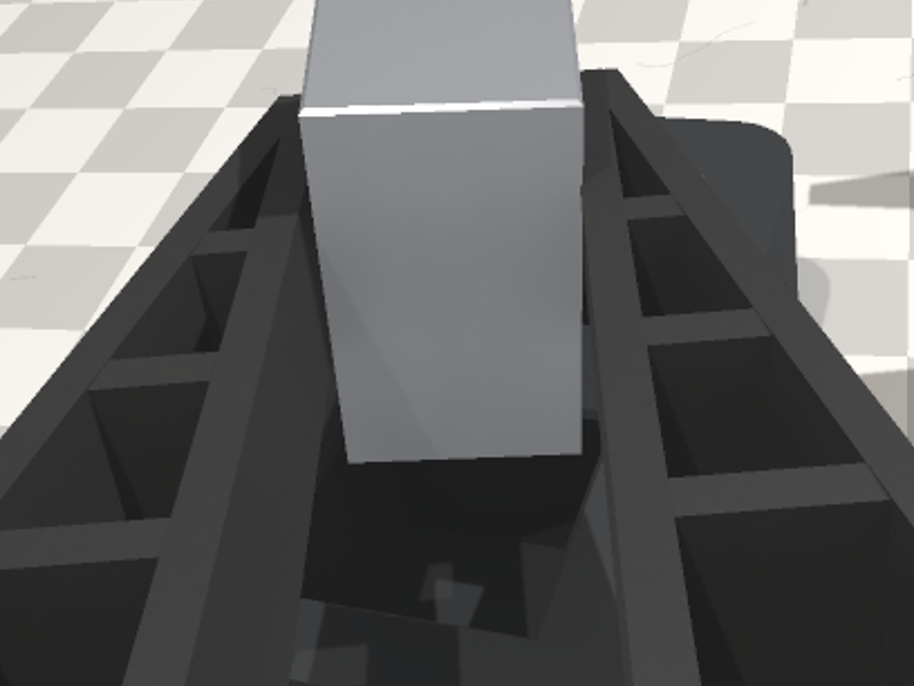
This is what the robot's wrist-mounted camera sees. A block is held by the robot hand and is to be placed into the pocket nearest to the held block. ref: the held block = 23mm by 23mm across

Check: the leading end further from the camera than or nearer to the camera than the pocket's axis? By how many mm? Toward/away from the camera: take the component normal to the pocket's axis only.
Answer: Further, 13 mm
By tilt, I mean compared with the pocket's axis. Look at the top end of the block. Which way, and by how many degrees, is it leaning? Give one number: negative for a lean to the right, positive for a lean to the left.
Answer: -7°
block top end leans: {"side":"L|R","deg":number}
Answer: {"side":"R","deg":7}
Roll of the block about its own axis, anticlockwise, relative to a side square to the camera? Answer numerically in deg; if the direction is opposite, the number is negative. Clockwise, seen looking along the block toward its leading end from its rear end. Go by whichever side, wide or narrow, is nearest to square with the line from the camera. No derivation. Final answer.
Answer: -2
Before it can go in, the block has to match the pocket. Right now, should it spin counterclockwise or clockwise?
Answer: clockwise
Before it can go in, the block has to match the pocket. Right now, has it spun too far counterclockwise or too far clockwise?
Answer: counterclockwise
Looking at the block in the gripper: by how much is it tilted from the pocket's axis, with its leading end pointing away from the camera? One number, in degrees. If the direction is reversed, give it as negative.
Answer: +4
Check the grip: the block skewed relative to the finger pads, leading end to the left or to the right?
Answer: Left
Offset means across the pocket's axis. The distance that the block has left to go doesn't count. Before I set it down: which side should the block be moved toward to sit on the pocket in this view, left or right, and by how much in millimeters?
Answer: Left, 5 millimeters
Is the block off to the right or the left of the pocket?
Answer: It's off to the right.
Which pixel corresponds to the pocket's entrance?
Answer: (442,498)
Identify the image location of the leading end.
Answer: (464,378)
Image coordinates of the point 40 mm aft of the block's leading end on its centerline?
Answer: (443,55)
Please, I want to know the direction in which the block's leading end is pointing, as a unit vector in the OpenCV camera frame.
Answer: [0.01, 0.76, 0.65]
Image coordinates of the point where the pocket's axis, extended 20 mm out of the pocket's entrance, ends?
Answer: (402,350)
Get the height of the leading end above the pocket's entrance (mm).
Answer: 3 mm
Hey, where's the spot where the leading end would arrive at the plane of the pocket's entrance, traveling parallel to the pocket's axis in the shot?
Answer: (469,399)
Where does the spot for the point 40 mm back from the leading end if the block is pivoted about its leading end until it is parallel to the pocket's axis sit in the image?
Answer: (388,50)
